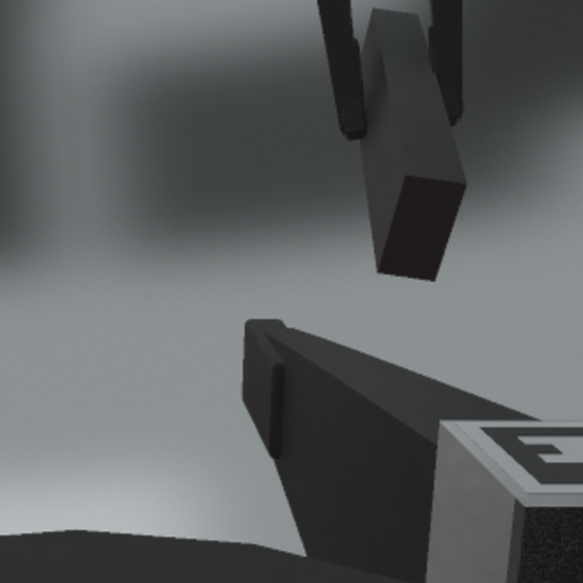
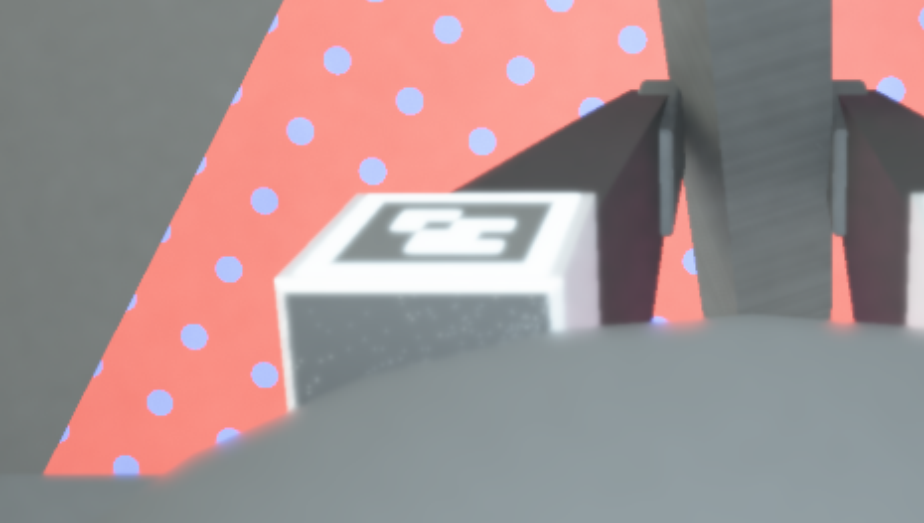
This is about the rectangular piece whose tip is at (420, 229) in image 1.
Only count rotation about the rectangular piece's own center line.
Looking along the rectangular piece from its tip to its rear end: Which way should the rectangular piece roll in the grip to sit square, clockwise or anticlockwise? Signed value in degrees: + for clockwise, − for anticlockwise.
-19

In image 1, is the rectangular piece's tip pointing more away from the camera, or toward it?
Toward

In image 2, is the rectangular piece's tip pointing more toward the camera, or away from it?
Away
